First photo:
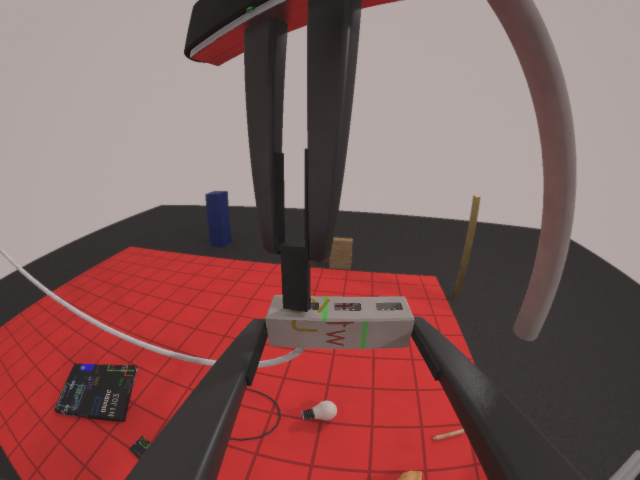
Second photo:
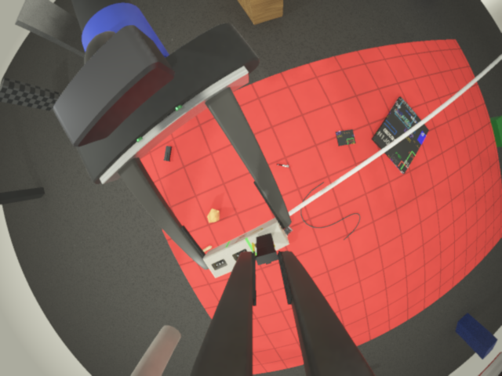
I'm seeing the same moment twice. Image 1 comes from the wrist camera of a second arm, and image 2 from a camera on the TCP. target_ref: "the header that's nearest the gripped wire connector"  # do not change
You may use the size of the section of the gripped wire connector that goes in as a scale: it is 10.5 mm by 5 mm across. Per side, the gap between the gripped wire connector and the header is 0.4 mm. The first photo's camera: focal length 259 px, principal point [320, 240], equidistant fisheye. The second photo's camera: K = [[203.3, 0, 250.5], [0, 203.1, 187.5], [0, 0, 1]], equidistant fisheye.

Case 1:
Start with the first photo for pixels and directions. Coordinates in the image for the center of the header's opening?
[305, 305]
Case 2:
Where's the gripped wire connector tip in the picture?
[296, 308]
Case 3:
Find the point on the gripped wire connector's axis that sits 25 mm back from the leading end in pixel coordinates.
[295, 248]
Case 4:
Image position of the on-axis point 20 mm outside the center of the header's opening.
[303, 263]
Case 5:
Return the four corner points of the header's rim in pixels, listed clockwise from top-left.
[293, 301], [319, 302], [318, 310], [291, 309]
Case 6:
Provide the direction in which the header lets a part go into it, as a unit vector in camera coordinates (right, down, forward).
[0.01, 0.94, 0.34]
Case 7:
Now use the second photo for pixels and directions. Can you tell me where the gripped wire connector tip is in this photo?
[264, 237]
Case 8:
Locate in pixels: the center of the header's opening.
[263, 244]
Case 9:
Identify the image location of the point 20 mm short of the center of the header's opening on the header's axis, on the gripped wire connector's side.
[262, 256]
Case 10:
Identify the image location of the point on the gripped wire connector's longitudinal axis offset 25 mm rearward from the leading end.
[266, 257]
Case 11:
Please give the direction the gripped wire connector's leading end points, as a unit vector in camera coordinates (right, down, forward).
[0.01, -0.21, 0.98]
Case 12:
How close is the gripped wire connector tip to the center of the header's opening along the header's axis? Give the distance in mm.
1.6 mm
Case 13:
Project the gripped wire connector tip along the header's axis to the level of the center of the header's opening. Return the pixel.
[264, 237]
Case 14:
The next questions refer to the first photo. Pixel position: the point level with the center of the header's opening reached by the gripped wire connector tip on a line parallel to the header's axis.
[297, 311]
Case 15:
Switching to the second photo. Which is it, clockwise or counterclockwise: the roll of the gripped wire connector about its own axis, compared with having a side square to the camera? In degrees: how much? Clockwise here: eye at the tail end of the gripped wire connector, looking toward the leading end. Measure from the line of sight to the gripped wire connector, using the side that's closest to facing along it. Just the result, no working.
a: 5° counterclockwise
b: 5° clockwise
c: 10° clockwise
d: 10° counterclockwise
d
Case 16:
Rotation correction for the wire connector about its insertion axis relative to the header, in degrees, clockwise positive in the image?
-12
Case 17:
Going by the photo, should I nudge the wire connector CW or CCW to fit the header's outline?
Nudge it 12° CCW.
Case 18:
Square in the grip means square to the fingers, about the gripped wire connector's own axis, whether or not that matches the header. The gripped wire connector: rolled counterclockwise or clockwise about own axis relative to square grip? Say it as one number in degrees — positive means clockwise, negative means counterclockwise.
-17
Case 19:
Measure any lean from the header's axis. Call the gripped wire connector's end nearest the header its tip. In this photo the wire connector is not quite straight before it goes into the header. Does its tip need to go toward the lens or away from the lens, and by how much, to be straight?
Away from the lens, 7°
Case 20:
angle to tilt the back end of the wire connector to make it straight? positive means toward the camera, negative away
+7°
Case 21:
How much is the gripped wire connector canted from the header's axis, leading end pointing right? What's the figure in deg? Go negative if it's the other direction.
-4
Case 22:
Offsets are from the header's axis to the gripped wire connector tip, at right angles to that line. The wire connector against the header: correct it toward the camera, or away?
away
